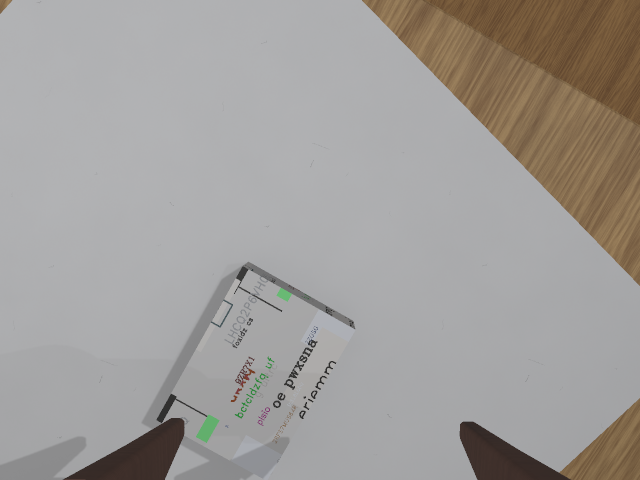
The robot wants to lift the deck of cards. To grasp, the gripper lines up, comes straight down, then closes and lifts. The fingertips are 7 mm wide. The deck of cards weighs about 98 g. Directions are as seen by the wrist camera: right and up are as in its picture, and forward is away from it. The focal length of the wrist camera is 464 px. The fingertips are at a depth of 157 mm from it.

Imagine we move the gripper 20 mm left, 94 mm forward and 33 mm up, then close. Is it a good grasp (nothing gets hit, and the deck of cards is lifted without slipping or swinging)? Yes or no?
No

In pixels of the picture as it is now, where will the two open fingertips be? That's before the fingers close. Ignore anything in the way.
[197, 296] and [369, 298]
